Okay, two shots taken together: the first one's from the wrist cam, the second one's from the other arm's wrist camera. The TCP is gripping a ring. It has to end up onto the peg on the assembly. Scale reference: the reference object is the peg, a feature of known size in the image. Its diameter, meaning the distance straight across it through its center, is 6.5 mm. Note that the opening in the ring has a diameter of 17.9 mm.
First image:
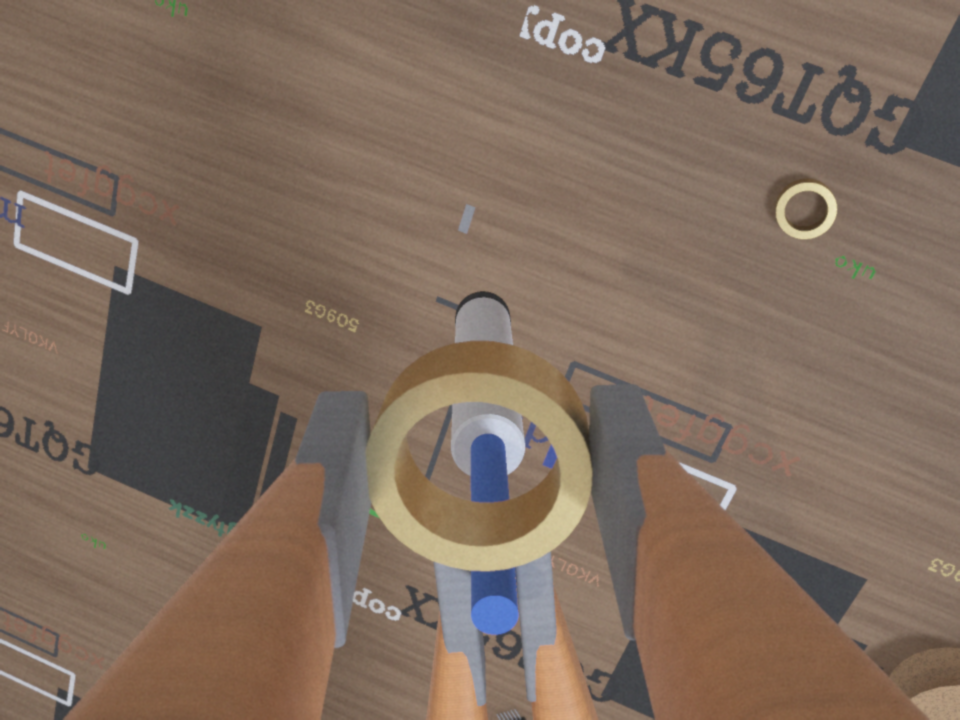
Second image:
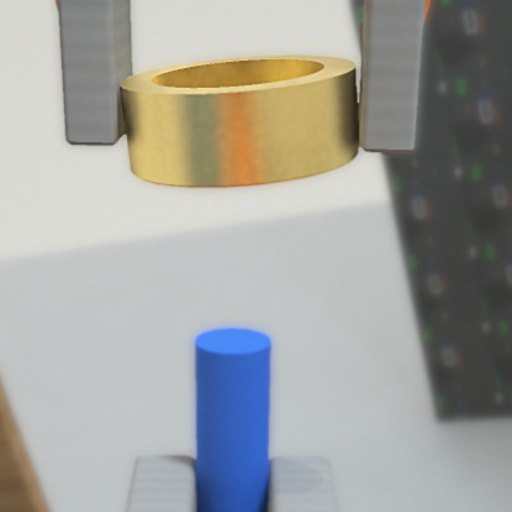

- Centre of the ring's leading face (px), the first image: [483, 436]
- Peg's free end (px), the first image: [494, 615]
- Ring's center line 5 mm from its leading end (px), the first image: [479, 458]
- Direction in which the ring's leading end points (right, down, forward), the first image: [0.08, -0.40, 0.91]
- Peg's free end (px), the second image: [233, 340]
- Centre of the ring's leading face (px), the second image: [244, 160]
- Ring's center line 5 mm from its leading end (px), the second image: [240, 112]
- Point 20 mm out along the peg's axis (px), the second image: [234, 92]
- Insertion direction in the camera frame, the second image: [-0.01, 0.91, 0.42]
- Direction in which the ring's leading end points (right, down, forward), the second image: [0.08, 0.90, 0.44]
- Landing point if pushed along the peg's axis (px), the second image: [244, 240]
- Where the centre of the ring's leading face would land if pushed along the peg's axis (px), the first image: [482, 405]
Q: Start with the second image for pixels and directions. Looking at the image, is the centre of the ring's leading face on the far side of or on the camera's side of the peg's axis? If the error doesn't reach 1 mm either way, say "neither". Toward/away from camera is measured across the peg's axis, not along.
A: Far side
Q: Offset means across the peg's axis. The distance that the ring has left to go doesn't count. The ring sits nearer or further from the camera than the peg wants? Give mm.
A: Further, 32.0 mm.
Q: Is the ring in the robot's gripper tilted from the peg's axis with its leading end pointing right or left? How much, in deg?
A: 5 degrees right
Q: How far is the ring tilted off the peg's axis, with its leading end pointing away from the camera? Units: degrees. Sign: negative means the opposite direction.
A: 1
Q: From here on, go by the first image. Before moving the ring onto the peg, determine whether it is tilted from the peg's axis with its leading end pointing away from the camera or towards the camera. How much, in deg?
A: 1 degree towards
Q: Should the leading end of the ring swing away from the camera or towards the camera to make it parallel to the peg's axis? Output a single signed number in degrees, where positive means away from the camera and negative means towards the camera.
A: 1
